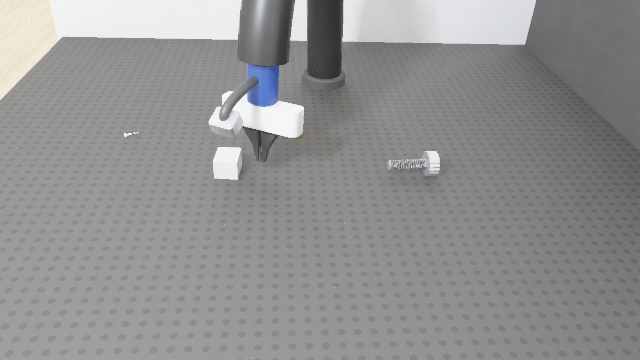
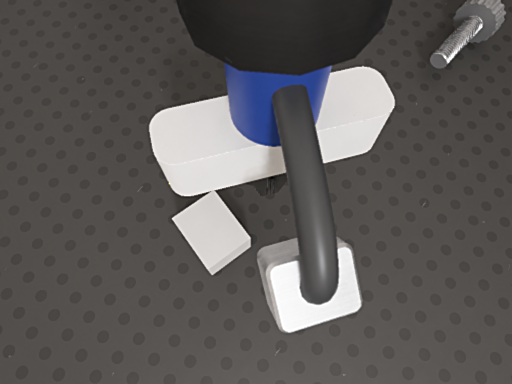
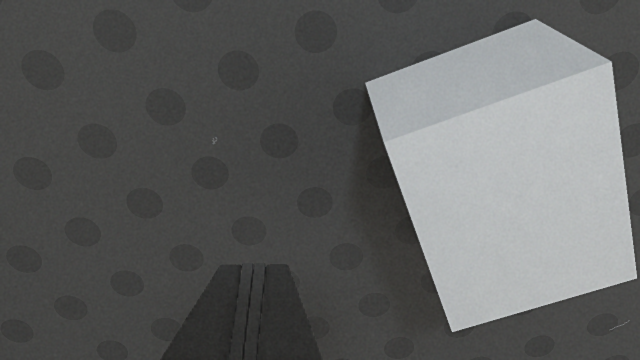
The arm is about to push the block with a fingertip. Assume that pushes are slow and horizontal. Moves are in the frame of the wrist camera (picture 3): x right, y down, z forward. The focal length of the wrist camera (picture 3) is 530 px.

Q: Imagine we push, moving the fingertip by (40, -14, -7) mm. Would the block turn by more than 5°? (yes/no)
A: no
